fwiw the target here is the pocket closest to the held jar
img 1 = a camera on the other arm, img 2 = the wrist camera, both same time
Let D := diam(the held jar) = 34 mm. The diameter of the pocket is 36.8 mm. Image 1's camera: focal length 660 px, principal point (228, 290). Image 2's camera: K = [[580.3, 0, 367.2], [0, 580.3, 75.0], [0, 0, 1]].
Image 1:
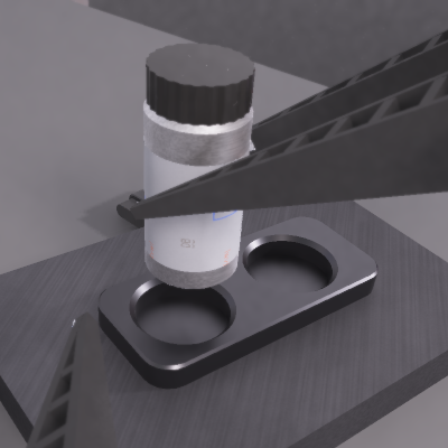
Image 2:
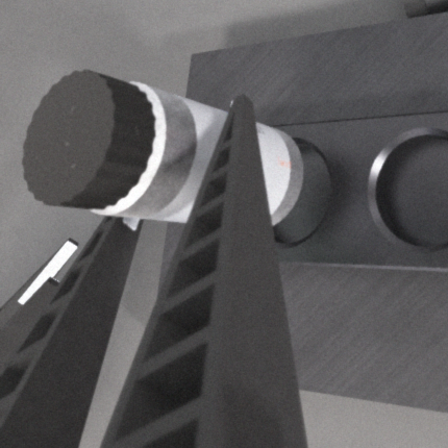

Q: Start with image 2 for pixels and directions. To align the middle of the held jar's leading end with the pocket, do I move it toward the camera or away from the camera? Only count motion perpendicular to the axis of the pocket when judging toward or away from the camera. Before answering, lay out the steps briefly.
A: Image 2: leading end at (265, 178), pocket at (285, 191)
Image 1: leading end at (191, 262), pocket at (183, 306)
Let g be the gap along the axis, d the offset away from image 2's camera, and s the offset downward in image 2
s ≈ -2.9 mm
In image 2 it looks 7.6 mm out along the axis: 0.58 g + 0.81 d + 0.01 s = 7.6
In image 1 it looks 16.4 mm out along the axis: 0.75 g - 0.27 d - 0.6 s = 16.4
Solving: g = 18.2 mm, d = -3.6 mm
Answer: Away
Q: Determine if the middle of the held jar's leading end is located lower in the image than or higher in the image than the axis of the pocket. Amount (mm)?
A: Higher, 2.9 mm
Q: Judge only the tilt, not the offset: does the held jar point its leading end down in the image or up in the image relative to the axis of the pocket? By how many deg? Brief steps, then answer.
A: Leading end at (265, 178)
50 mm back along its center line: (150, 153)
If it were straight, that would be at (153, 151)
The difference has a component of 2.8 px down in the image
At about 3.81 px/mm, that's 2.8 / 3.81 = 0.7 mm
Its tail end leans asin(0.7 / 50) = 1° that way, so its leading end points up in the image
Answer: Up, 1°
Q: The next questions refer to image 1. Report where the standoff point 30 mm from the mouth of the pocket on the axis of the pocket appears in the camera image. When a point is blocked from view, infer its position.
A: (186, 242)
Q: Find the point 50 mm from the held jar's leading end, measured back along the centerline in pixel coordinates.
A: (197, 140)
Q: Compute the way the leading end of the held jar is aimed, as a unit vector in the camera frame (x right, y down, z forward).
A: [-0.07, 0.76, 0.65]
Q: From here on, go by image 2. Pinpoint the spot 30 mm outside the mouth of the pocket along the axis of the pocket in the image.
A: (232, 179)
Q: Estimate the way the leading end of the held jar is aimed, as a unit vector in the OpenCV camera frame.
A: [0.47, 0.28, 0.84]
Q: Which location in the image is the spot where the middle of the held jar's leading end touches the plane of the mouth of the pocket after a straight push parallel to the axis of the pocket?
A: (295, 185)
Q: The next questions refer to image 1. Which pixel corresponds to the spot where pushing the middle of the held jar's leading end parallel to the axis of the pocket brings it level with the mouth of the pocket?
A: (189, 300)
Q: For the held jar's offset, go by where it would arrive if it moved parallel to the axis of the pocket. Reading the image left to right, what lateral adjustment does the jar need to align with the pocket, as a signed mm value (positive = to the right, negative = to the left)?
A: -2.1 mm
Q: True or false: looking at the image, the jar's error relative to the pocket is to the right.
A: True
